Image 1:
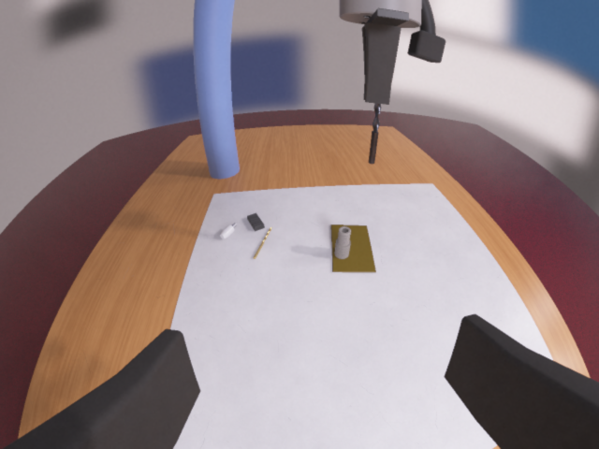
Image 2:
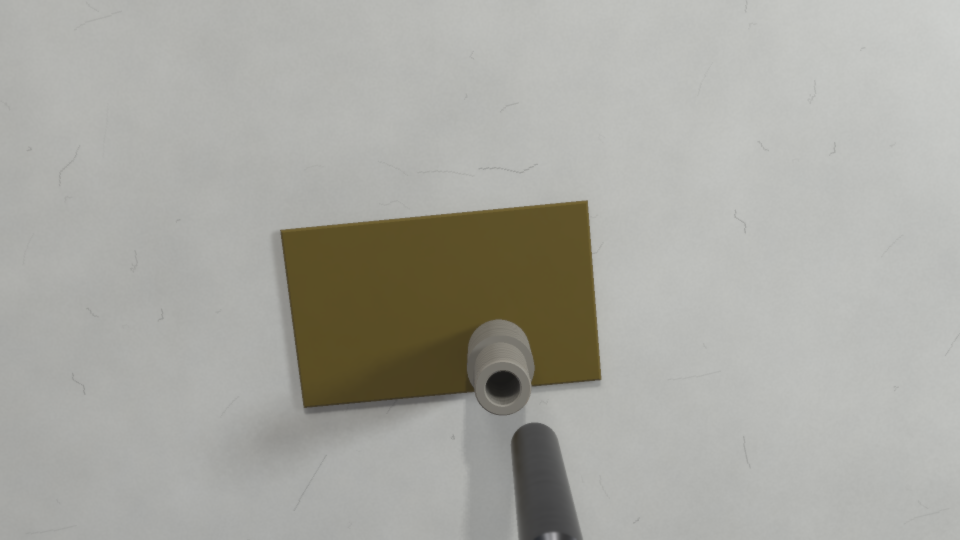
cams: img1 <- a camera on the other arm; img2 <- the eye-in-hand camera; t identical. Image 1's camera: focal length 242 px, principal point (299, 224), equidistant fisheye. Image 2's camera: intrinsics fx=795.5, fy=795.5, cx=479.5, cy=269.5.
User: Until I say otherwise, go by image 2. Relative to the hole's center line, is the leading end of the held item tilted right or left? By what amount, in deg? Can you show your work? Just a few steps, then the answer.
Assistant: Leading end at (534, 443)
20 mm back along its center line: (545, 509)
If it were straight, that would be at (547, 509)
The difference has a component of 2.0 px left
At about 9.19 px/mm, that's 2.0 / 9.19 = 0.2 mm
Its rear end leans asin(0.2 / 20) = 1° that way, so its leading end points right
Final answer: right, 1 degree

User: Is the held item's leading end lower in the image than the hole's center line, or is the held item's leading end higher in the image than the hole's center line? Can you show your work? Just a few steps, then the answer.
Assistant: Leading end at (534, 443), hole at (502, 388)
Gap along the axis ≈ 87.2 mm
Pushed straight in, it lands at (509, 315)
Its miss has a component of 73.4 px up in the image
Scale that way ≈ 4.0 px/mm
Offset = 73.4 / 4.0 = 18.4 mm
Final answer: higher

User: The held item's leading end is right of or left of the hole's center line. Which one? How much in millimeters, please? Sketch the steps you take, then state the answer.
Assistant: Leading end at (534, 443), hole at (502, 388)
Gap along the axis ≈ 87.2 mm
Pushed straight in, it lands at (509, 315)
Its miss has a component of 5.9 px right
Scale that way ≈ 4.1 px/mm
Offset = 5.9 / 4.1 = 1.4 mm
Final answer: right, 1.4 mm
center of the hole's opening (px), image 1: (344, 230)
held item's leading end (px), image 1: (371, 163)
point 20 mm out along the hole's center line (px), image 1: (346, 216)
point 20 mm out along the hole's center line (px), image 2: (505, 414)
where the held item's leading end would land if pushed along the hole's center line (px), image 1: (360, 232)

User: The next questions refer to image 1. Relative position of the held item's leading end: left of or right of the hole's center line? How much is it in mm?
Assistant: right, 18.4 mm

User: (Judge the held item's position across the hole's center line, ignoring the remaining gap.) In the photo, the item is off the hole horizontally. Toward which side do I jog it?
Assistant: The left side
